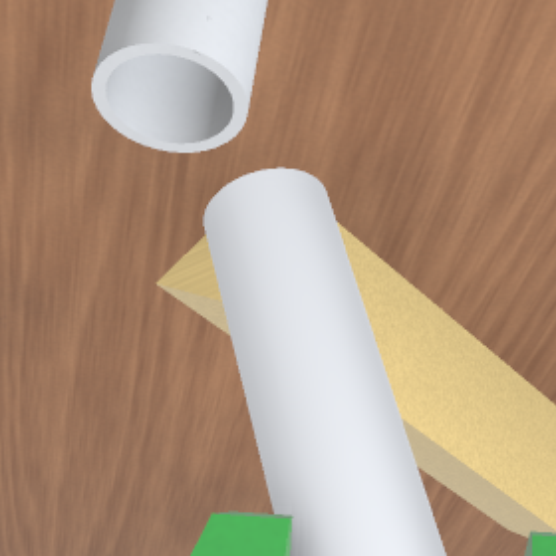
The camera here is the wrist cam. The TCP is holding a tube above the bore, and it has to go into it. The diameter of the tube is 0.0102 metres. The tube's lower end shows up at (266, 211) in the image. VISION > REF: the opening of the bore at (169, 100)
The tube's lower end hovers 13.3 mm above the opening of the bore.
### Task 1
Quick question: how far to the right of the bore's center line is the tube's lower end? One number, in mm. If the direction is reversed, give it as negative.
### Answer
9.7

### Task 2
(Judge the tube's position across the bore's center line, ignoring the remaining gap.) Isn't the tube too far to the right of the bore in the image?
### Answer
Yes

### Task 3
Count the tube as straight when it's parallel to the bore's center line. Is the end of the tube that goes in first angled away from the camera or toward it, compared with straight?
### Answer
away

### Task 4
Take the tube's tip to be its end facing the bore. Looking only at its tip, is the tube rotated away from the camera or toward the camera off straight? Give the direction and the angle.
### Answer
Away from the camera, 5°

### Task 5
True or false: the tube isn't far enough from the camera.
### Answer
True

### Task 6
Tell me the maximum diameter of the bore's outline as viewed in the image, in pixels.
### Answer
130 px

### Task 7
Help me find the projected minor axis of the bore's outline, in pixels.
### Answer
86 px

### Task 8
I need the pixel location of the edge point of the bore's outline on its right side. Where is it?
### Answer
(233, 113)

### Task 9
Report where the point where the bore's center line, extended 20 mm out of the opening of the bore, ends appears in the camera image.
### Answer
(127, 284)

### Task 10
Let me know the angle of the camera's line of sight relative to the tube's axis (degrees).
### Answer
51°

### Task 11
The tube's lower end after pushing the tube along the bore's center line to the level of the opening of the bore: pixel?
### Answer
(284, 93)

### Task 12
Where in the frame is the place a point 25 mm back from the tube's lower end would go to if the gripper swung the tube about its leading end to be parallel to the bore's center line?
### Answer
(222, 497)
